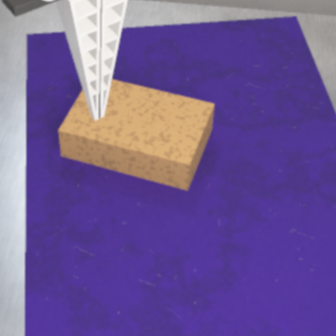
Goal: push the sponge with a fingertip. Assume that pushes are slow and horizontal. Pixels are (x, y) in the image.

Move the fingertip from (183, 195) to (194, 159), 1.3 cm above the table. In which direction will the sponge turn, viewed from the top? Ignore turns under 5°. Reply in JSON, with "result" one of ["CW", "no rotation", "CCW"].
{"result": "CCW"}

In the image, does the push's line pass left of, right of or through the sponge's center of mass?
Right of it

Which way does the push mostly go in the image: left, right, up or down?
up
